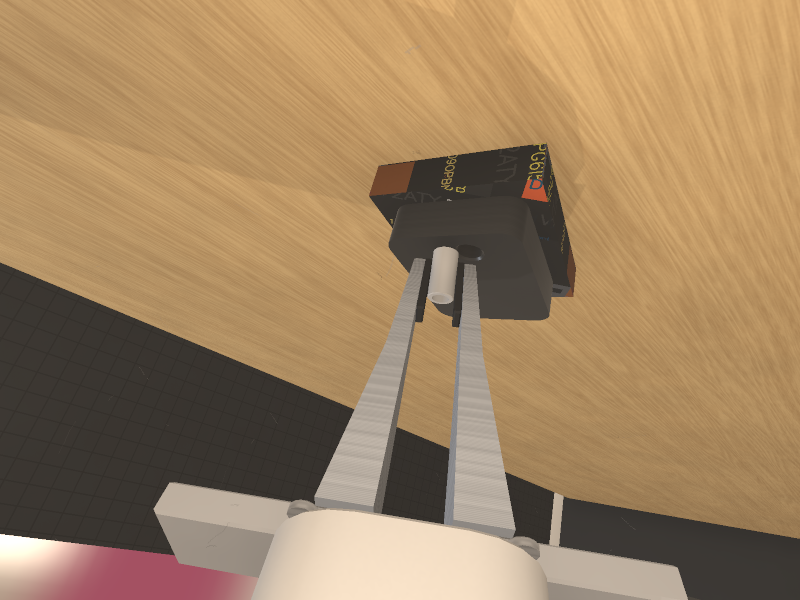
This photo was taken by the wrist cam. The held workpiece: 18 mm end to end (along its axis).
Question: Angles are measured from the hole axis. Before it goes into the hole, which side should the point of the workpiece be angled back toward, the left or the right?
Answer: It should be angled back toward the right.
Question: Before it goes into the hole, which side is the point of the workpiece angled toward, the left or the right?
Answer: It's angled toward the left.
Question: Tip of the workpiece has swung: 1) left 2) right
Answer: 1
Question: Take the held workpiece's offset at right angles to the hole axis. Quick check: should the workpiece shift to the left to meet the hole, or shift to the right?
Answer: It should shift to the right.
